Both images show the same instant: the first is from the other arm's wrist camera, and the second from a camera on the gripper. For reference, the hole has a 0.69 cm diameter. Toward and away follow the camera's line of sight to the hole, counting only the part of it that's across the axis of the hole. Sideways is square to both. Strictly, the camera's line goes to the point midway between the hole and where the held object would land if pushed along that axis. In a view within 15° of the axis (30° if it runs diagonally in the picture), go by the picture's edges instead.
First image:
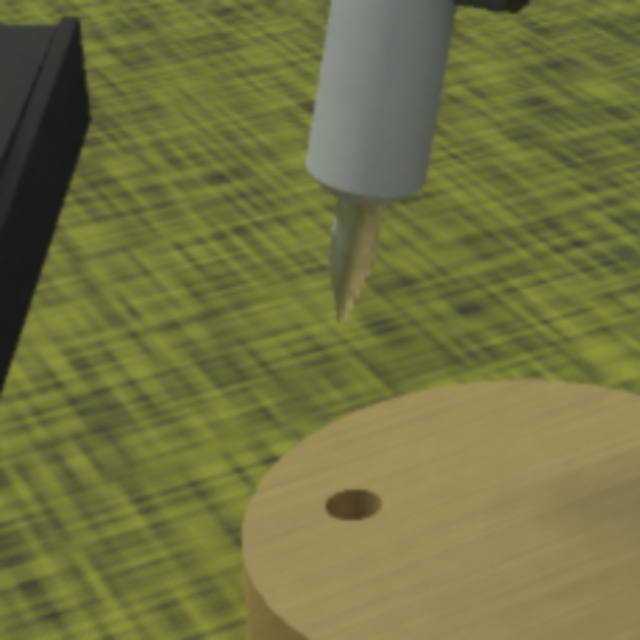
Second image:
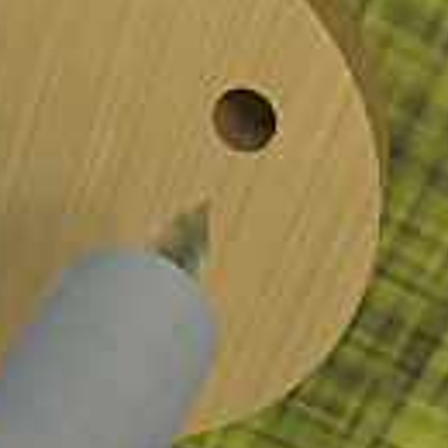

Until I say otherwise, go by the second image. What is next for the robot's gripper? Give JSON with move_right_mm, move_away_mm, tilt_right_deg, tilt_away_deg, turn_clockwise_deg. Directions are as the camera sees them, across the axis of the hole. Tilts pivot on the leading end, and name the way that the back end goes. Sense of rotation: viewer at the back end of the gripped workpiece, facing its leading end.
{"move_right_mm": 0.4, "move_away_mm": 0.7, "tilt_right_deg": 3, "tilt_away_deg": -11, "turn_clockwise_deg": 0}
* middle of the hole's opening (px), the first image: (353, 504)
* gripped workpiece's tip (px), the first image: (340, 322)
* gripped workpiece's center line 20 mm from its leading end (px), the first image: (367, 164)
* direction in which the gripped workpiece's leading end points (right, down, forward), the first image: [-0.19, 0.93, 0.31]
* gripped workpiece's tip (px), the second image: (204, 202)
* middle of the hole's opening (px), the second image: (244, 120)
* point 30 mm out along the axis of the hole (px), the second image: (196, 230)
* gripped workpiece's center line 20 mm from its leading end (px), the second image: (132, 326)
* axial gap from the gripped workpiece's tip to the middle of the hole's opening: 2.52 cm
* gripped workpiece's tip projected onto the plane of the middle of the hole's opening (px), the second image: (243, 113)
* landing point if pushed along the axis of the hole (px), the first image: (350, 507)

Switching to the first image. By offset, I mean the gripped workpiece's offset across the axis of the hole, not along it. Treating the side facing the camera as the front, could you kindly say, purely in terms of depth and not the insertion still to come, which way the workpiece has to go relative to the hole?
Toward the back
